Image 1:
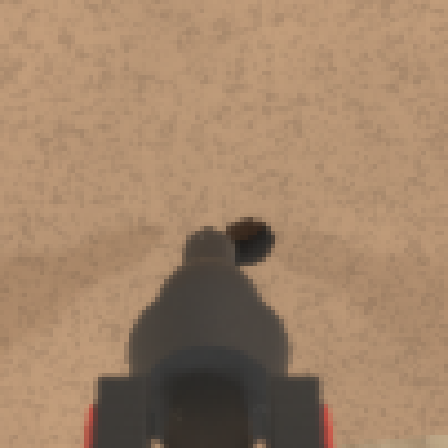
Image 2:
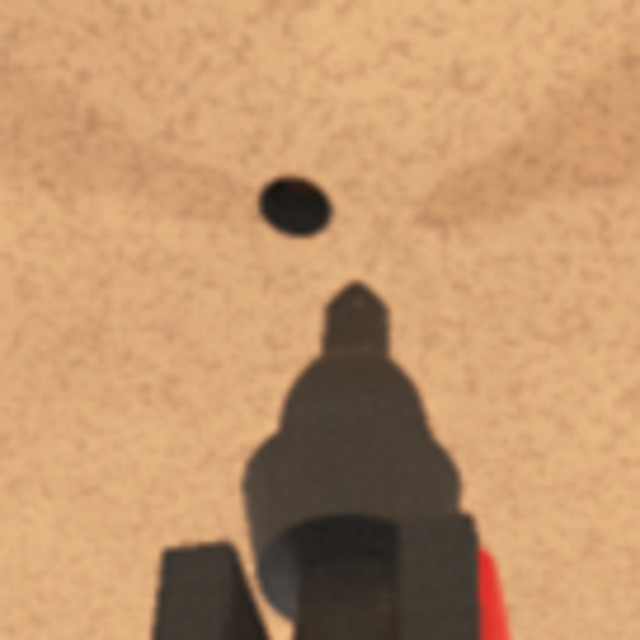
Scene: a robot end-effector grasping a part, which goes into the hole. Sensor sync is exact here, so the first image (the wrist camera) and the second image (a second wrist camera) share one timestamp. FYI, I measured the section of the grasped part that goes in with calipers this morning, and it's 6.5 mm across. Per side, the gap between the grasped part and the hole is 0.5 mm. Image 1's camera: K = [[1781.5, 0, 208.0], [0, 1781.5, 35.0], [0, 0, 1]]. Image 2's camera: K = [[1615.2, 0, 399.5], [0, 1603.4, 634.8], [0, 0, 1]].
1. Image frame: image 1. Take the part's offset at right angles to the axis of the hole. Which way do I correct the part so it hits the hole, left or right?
right

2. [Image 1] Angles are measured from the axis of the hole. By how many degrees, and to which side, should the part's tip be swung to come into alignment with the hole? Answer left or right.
7 degrees, left

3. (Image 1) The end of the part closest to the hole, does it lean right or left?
It leans right.

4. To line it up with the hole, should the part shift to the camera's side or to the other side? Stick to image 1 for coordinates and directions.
the other side

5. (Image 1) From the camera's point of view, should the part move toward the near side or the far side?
Toward the far side.
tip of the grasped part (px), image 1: [208, 236]
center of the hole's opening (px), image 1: [247, 242]
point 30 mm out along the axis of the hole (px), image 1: [284, 370]
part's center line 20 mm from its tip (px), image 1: [208, 321]
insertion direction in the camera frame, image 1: [-0.13, -0.40, 0.91]
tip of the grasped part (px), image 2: [357, 292]
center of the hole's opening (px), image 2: [295, 207]
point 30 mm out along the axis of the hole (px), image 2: [237, 426]
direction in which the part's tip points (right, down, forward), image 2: [0.00, -0.78, 0.63]
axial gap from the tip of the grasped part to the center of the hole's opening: 6.7 mm
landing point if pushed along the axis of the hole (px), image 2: [366, 247]
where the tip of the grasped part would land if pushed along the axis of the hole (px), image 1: [202, 210]
